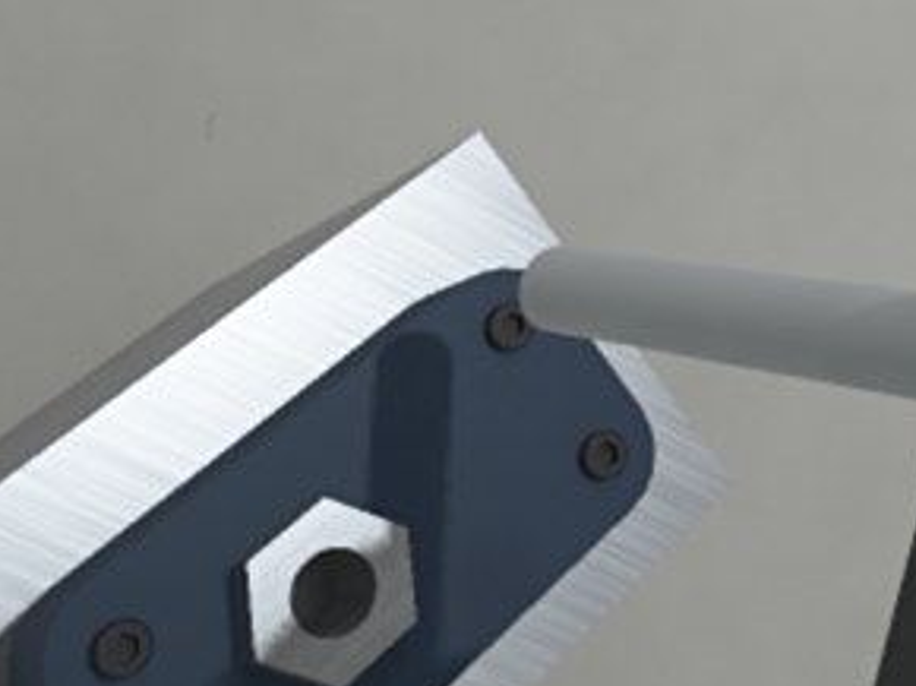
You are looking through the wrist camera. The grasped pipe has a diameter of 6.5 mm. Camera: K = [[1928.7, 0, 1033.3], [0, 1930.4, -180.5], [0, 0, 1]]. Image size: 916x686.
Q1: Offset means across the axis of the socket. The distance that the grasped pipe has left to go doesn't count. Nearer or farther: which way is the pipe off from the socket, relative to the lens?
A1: Farther
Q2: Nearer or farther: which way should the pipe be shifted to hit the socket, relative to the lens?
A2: Nearer
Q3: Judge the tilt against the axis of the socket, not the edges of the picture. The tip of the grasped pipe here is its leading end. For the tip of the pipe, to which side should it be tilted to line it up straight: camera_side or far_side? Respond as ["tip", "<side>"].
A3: ["tip", "far_side"]
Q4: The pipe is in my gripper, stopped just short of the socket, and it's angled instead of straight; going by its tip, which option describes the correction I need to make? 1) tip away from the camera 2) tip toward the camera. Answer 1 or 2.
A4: 1
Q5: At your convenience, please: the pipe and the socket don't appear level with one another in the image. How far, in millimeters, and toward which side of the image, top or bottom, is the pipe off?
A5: Toward the top, 18 mm
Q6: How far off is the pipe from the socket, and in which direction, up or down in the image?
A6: 18 mm up
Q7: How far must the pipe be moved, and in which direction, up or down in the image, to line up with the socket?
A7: 18 mm down
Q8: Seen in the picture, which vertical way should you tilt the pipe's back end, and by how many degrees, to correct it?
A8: Up, 14°
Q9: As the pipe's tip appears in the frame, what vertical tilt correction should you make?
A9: Tip tilted down
